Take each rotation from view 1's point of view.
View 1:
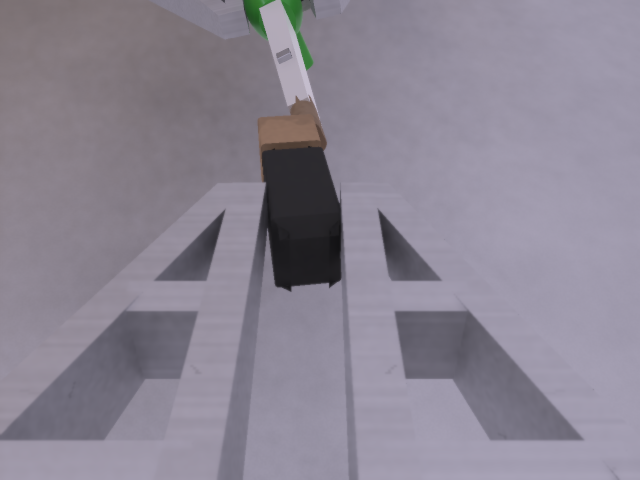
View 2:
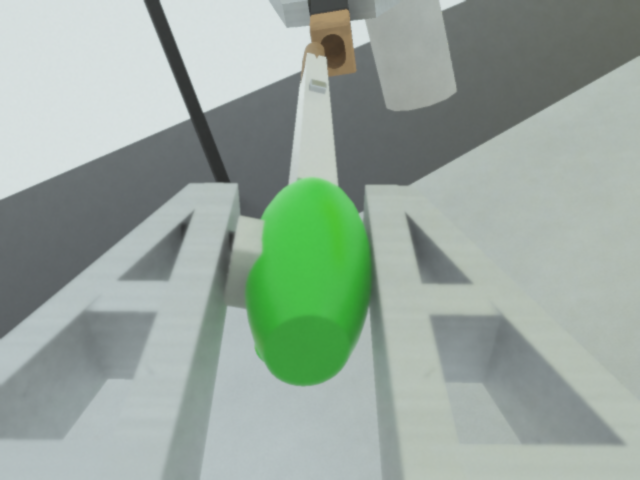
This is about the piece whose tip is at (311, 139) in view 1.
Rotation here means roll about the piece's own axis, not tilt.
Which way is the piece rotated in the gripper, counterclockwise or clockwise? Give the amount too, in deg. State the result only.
counterclockwise, 13°
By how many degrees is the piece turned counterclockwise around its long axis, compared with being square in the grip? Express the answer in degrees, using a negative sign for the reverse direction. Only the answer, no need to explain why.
13
